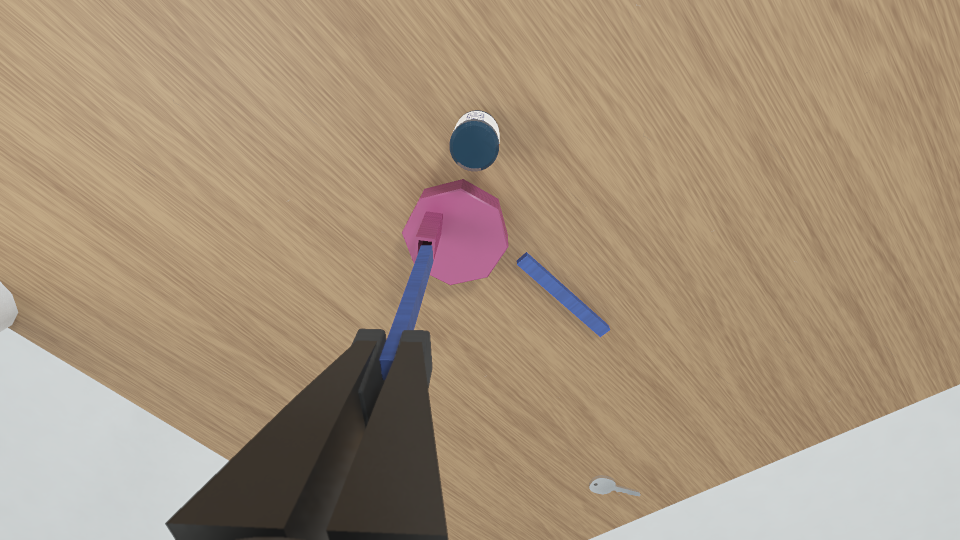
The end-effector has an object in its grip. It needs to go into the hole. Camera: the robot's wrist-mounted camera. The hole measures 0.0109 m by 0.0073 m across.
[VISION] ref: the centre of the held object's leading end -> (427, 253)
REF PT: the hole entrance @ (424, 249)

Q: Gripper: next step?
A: Roll the object 7° clockwise, as seen from its back end. Shift the object 2.0 mm left and 3.2 mm away from the camera. Then slide it straight in.

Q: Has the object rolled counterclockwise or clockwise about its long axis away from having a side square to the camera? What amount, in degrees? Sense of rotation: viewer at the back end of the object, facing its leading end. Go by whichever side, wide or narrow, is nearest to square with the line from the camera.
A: Counterclockwise, 19°
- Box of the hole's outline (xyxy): [417, 239, 431, 259]
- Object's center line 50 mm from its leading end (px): (410, 307)
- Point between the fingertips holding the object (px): (396, 349)
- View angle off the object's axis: 28°
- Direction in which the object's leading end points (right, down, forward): [0.04, -0.49, 0.87]
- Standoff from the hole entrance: 9.0 mm
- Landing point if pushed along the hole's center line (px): (429, 246)
